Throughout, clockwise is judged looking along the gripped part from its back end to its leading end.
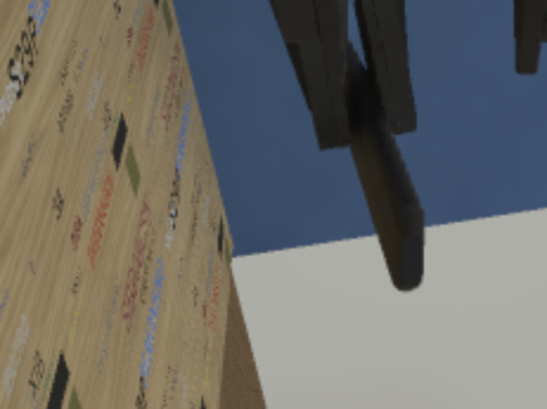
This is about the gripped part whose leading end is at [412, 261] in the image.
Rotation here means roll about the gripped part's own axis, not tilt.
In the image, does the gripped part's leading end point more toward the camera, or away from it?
Toward
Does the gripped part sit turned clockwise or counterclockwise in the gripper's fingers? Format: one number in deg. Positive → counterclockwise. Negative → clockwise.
10
